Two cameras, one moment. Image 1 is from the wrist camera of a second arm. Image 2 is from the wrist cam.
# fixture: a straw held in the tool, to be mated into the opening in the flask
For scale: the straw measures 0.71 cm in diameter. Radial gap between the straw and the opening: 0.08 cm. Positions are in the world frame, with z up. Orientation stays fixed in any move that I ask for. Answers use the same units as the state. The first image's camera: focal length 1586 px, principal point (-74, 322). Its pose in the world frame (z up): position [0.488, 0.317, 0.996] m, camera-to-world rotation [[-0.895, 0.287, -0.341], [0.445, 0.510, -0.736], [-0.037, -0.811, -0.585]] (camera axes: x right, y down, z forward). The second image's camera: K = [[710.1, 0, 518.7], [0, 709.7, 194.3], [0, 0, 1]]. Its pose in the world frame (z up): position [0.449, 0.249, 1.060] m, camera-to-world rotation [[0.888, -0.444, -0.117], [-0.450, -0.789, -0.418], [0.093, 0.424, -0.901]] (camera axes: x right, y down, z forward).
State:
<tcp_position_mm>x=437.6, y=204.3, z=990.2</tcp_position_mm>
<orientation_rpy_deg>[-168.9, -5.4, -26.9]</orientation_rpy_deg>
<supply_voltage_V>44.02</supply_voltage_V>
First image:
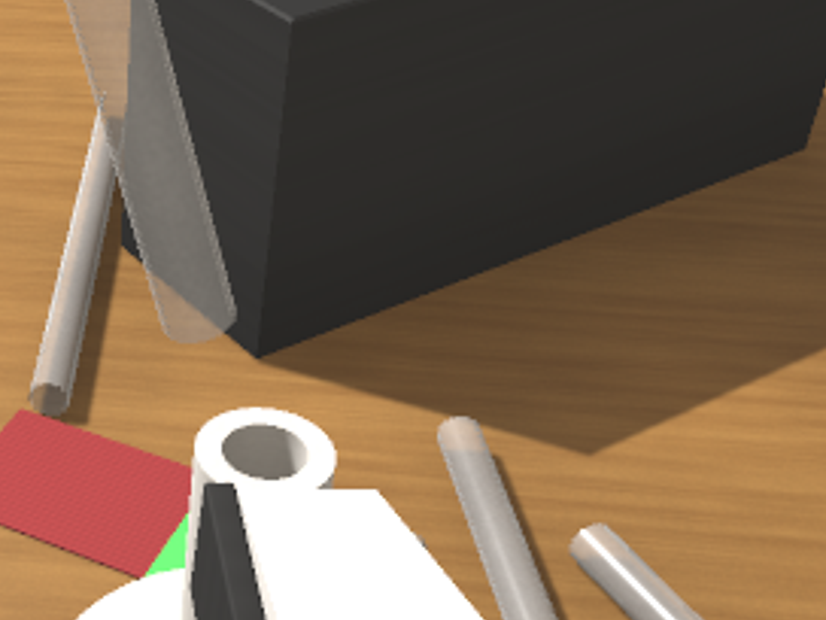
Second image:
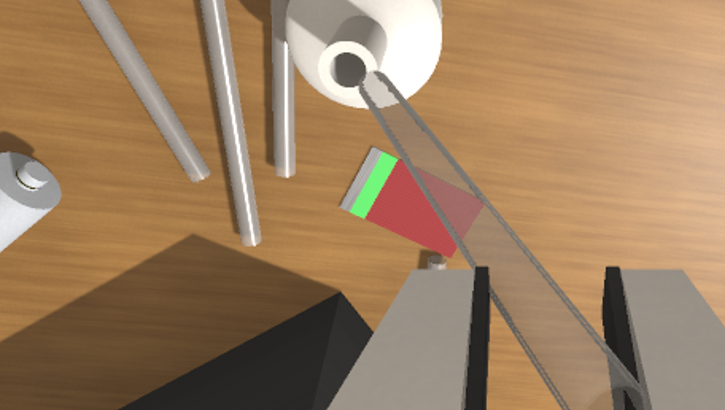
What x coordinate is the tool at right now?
437.6
